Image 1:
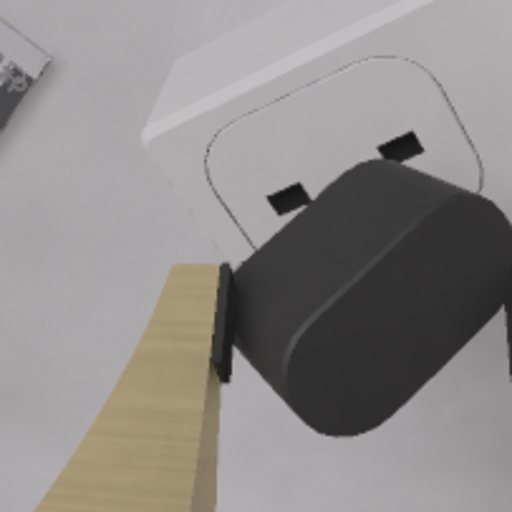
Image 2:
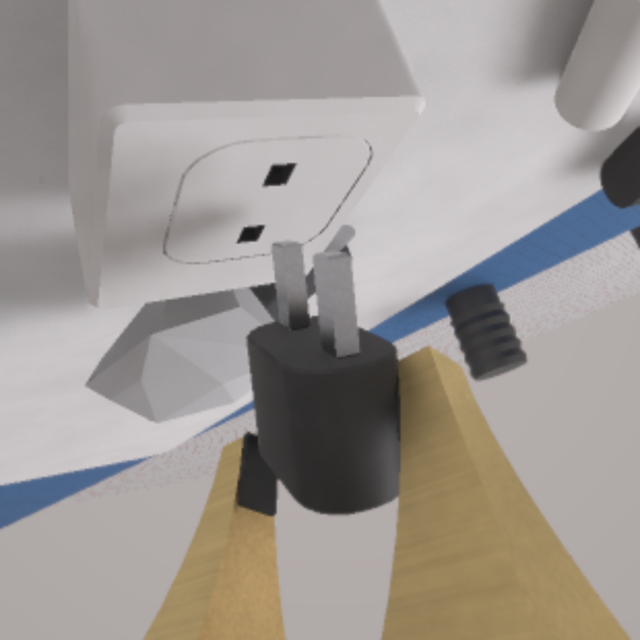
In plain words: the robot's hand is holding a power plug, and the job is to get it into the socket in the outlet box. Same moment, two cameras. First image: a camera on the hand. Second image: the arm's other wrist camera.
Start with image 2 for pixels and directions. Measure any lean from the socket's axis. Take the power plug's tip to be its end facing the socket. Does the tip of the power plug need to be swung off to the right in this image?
No.
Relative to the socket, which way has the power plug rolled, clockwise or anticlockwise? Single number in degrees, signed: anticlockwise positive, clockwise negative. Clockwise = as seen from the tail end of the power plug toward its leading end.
4
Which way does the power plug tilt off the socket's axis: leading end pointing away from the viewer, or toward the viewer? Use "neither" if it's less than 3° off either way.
toward
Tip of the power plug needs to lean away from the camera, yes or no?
Yes
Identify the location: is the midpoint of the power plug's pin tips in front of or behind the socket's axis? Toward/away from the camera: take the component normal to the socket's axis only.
in front
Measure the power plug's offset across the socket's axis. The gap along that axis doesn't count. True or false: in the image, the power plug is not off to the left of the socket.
True
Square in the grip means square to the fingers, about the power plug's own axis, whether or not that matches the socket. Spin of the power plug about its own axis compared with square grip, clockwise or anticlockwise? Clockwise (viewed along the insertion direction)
anticlockwise
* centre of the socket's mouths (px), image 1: (344, 175)
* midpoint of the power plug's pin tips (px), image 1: (287, 234)
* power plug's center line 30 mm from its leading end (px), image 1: (372, 294)
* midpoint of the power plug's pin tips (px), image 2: (306, 247)
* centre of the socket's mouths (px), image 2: (263, 206)
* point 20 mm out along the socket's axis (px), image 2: (292, 301)
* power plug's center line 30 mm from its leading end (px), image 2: (323, 412)
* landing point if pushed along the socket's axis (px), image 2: (284, 179)
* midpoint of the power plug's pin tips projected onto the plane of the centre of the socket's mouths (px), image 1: (293, 188)
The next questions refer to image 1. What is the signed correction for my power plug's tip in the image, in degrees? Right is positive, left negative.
25°
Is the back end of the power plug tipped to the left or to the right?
right
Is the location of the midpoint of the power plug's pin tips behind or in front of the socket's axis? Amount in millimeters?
behind, 3.8 mm
